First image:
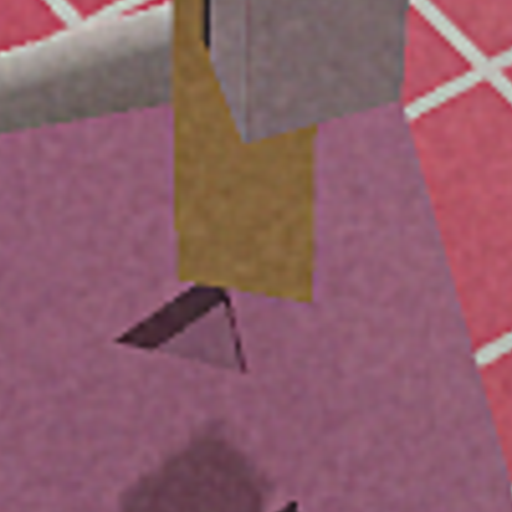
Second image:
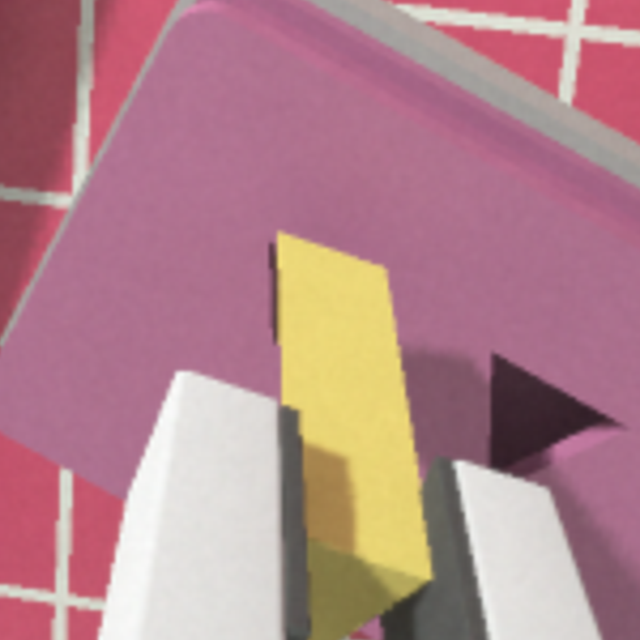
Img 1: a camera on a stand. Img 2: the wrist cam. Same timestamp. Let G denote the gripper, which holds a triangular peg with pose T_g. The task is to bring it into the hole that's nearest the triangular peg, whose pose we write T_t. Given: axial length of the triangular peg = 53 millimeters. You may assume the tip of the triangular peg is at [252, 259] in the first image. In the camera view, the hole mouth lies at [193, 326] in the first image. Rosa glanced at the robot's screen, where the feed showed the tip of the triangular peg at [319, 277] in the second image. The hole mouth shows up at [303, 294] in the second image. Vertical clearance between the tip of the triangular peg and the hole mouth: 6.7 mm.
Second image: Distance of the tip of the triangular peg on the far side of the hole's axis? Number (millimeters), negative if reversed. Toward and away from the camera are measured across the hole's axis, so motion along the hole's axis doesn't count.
-5.1

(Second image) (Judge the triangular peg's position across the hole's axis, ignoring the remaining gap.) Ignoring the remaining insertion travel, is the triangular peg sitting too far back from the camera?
No.

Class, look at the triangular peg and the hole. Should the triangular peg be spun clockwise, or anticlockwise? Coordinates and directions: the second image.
clockwise

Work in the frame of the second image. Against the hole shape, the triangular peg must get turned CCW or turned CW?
CW
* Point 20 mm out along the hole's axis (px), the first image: [176, 159]
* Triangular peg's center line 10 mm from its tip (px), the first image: [252, 191]
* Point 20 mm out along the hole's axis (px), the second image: [273, 376]
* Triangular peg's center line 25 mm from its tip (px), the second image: [329, 400]
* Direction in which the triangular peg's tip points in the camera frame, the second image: [0.00, -0.40, 0.92]
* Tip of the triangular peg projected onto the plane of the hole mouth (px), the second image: [328, 253]
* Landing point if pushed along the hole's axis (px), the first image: [257, 314]
